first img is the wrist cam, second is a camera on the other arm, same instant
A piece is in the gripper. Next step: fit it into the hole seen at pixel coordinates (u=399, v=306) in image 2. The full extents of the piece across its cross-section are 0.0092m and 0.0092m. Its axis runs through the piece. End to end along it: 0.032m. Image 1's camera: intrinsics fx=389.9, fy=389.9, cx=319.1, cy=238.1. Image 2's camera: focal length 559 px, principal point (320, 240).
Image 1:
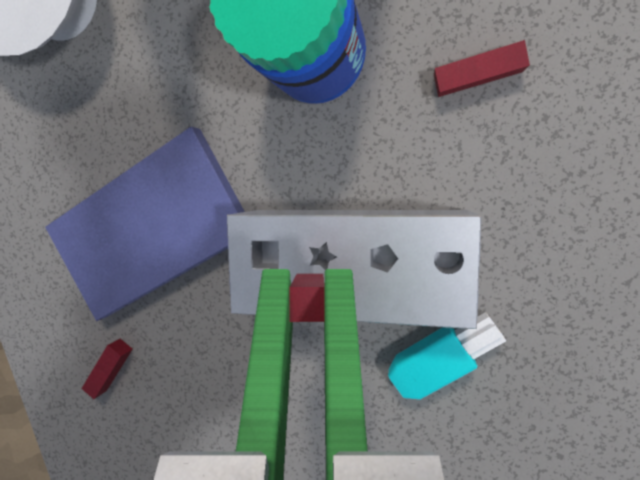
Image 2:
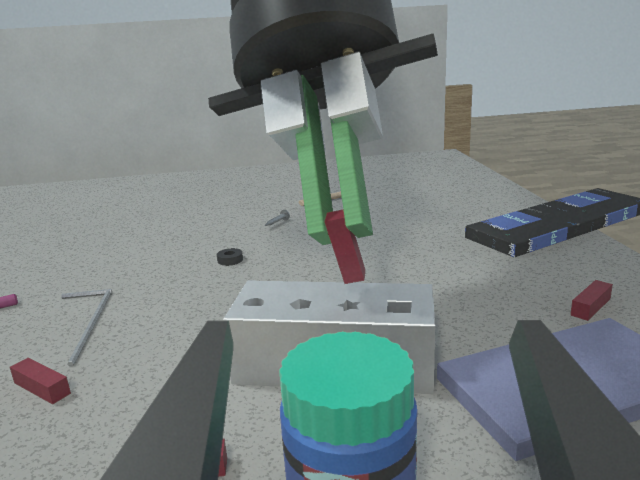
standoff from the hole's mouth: 9.8 mm
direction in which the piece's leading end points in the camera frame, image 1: [0.00, -0.02, 1.00]
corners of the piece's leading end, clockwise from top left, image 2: (346, 273), (365, 270), (364, 280), (344, 284)
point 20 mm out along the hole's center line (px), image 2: (399, 265)
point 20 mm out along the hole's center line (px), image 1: (242, 265)
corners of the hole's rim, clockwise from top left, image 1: (251, 241), (277, 241), (278, 269), (252, 268)
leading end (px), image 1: (310, 286)
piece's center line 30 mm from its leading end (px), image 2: (337, 218)
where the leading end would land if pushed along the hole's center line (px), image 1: (316, 280)
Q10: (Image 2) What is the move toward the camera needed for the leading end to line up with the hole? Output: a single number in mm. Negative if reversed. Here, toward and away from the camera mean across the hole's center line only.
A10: 10.2
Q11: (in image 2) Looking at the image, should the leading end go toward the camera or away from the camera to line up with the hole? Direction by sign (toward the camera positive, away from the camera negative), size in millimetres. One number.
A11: 10.2
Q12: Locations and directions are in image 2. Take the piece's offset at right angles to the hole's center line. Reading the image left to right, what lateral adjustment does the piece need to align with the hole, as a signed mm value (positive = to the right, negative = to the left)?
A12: +19.3 mm
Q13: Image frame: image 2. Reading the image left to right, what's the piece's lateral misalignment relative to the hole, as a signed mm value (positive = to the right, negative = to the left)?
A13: -19.3 mm
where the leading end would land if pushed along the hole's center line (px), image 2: (355, 296)
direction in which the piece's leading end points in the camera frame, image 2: [0.29, 0.86, 0.42]
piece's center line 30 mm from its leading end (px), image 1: (307, 303)
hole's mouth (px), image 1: (264, 255)
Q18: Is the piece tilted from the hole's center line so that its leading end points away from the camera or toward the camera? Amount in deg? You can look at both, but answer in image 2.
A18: away, 6 deg
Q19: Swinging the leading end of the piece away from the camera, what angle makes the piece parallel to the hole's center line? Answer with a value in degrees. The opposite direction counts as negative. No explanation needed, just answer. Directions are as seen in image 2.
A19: -6
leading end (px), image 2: (355, 277)
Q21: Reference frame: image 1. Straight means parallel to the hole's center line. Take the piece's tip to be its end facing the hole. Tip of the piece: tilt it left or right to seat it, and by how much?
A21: Right by 13°
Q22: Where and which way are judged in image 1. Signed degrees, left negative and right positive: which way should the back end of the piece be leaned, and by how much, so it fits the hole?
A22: -13°
